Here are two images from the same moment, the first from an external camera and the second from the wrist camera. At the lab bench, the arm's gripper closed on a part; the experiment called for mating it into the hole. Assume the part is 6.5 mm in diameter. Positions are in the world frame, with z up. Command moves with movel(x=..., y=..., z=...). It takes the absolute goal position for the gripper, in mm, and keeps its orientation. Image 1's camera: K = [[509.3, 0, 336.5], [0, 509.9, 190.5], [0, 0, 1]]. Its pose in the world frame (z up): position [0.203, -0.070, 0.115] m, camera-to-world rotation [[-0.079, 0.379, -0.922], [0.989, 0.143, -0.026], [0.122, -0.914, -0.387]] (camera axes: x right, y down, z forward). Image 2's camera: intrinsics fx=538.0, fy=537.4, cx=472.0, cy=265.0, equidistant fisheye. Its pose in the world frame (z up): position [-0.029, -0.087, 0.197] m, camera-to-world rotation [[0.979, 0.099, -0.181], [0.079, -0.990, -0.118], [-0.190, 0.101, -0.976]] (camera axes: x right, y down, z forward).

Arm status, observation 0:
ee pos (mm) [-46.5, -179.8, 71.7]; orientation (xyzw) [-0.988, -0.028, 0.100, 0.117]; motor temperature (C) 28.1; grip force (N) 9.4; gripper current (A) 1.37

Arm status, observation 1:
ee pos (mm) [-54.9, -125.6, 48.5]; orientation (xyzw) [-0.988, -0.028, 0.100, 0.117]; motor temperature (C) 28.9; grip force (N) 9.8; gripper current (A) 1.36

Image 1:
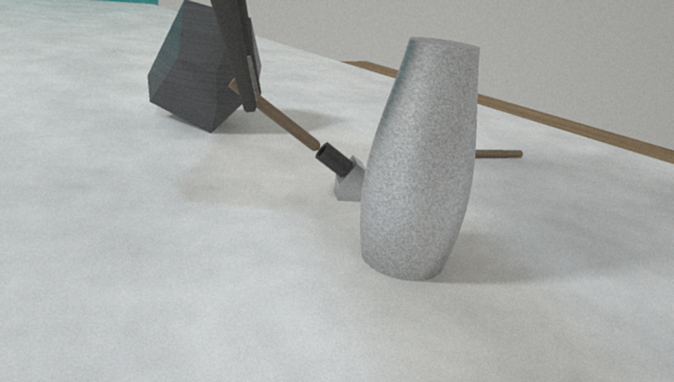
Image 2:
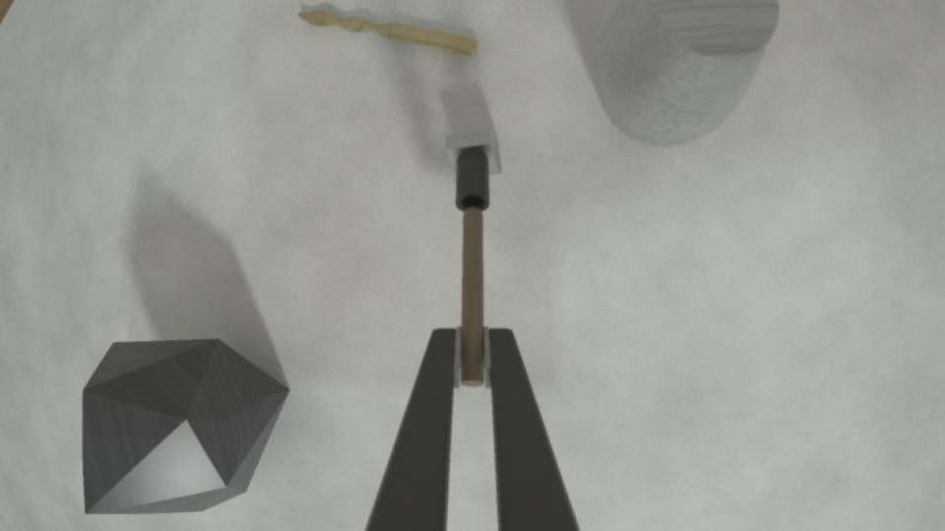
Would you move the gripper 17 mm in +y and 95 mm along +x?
movel(x=40.1, y=-108.6, z=48.5)
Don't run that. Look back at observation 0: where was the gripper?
[-46.5, -179.8, 71.7]
